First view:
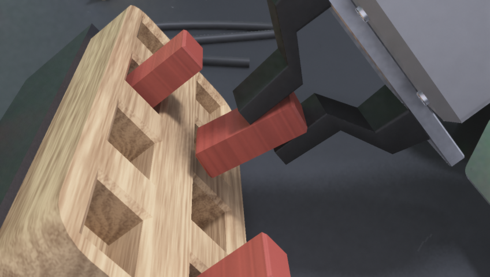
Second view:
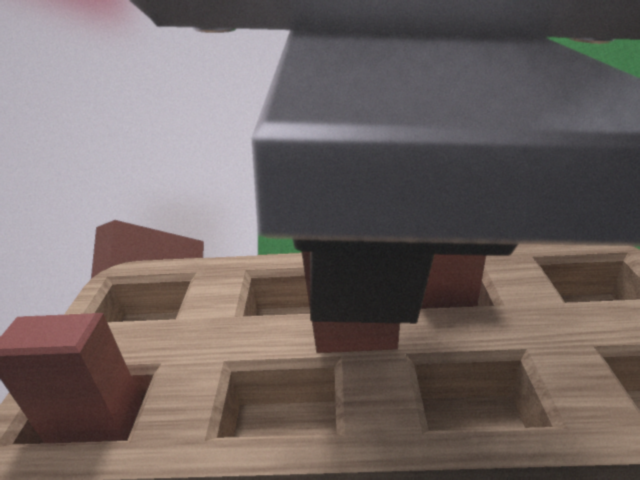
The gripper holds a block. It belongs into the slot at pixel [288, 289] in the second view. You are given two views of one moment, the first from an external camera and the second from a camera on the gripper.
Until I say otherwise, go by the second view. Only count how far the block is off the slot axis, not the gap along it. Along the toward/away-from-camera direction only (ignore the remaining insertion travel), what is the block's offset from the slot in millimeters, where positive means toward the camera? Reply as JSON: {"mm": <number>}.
{"mm": 24.9}

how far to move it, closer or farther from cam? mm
farther, 24.9 mm

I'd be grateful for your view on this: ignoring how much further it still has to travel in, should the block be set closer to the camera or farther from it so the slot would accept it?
farther

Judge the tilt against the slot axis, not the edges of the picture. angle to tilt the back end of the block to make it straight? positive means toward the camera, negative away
-10°

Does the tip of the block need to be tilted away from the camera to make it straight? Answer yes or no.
no

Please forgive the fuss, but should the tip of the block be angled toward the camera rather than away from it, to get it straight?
Yes

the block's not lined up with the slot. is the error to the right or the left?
to the right

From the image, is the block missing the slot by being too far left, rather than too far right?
No
